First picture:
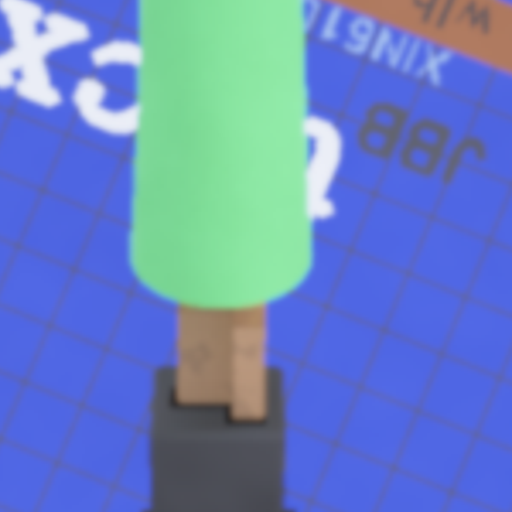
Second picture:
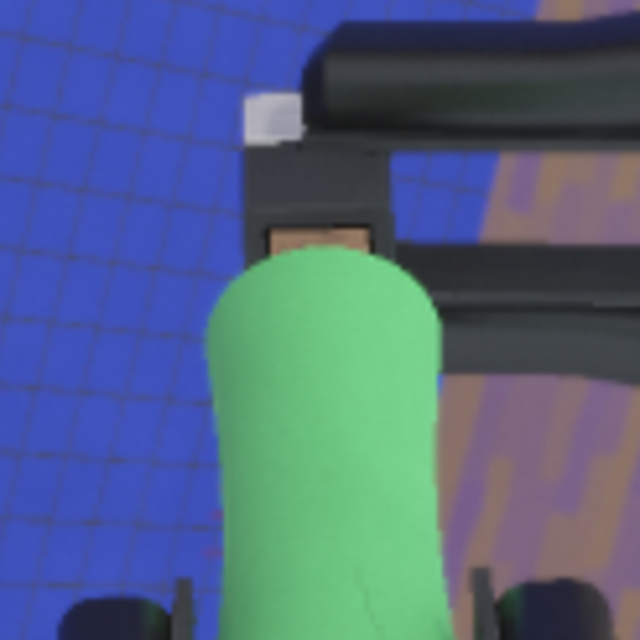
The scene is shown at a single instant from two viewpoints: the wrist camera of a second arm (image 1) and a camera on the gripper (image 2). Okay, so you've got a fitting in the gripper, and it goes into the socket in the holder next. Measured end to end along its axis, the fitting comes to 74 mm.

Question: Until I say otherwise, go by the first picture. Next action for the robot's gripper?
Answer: It's lined up and straight, so slide it straight in.
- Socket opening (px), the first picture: [218, 397]
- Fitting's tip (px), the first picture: [221, 396]
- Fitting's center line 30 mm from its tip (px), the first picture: [221, 15]
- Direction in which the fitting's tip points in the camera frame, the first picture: [0.00, 0.81, 0.58]
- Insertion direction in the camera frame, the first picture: [0.00, 0.82, 0.58]
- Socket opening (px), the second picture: [320, 276]
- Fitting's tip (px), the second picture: [320, 274]
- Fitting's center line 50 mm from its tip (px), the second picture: [333, 611]
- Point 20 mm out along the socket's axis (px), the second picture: [324, 395]
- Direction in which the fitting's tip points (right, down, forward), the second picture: [-0.02, -0.41, 0.91]
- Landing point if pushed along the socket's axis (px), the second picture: [320, 273]
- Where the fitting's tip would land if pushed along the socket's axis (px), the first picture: [221, 398]
